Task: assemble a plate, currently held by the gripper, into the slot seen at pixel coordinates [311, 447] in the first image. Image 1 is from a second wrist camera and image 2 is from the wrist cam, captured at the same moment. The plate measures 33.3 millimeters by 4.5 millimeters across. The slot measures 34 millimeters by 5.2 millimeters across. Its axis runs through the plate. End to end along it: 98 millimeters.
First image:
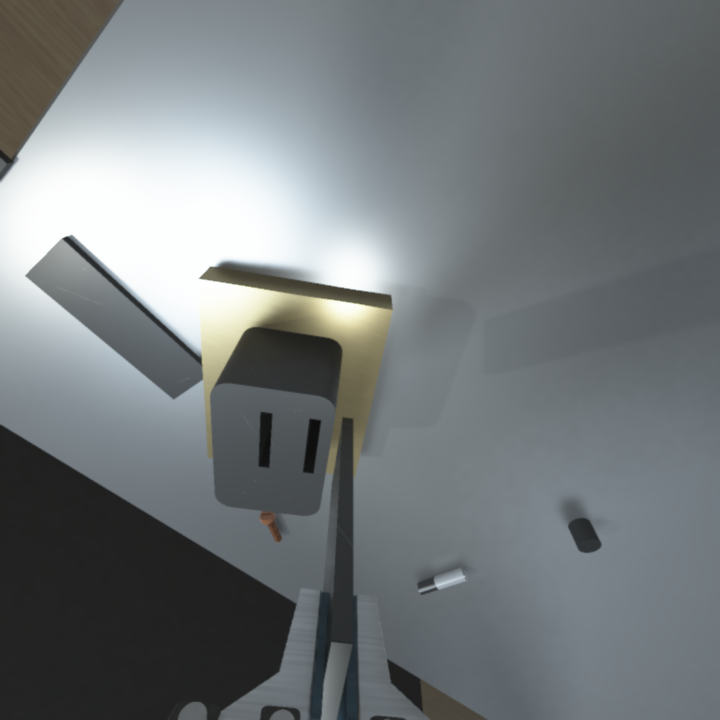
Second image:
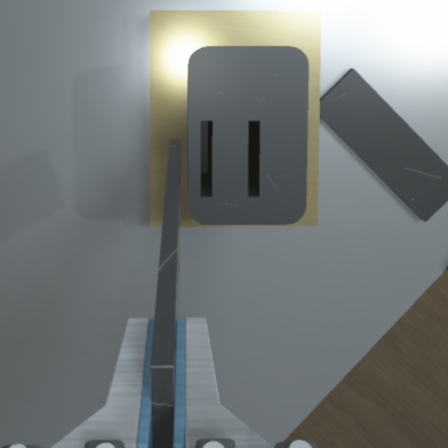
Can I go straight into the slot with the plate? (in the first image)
Not yet. Swing the plate's rear end 15° away from the camera, pivoting on its leading end. Shift the plate 13.6 mm left and 4.9 mm away from the camera. Then slide it straight in.
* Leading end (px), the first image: (342, 451)
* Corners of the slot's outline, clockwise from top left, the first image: (309, 418), (321, 420), (313, 473), (302, 472)
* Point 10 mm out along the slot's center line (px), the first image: (308, 464)
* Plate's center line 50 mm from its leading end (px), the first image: (338, 534)
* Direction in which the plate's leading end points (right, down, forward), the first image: [-0.02, -0.31, 0.95]
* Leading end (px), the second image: (175, 174)
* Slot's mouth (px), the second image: (206, 159)
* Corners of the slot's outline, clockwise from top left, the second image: (200, 120), (212, 120), (212, 196), (200, 197)
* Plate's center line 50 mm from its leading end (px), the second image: (171, 257)
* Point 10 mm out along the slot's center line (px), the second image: (207, 164)
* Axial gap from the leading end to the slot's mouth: 5.3 mm
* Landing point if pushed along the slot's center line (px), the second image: (175, 170)
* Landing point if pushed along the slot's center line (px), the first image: (342, 443)

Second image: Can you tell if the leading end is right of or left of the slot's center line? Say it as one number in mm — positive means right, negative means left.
-13.5
